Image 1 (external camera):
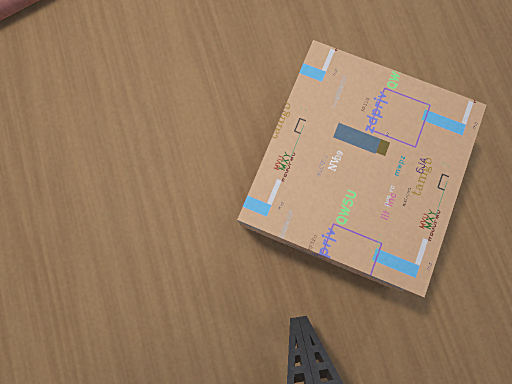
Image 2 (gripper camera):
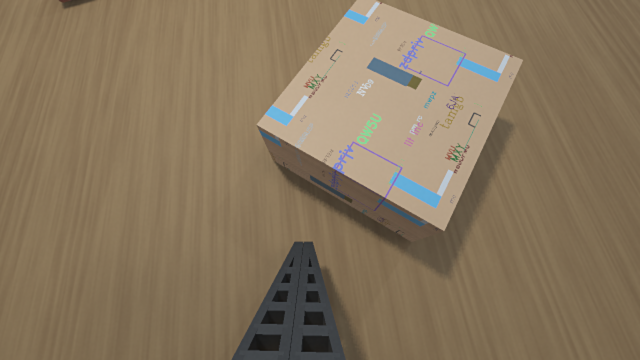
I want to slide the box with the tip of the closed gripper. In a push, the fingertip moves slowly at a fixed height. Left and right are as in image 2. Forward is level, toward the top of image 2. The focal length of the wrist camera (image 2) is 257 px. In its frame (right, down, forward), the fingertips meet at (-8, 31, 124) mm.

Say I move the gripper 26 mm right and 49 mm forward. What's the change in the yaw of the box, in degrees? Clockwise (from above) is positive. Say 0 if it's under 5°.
0

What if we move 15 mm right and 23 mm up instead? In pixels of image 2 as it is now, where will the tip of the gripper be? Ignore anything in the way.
(337, 239)
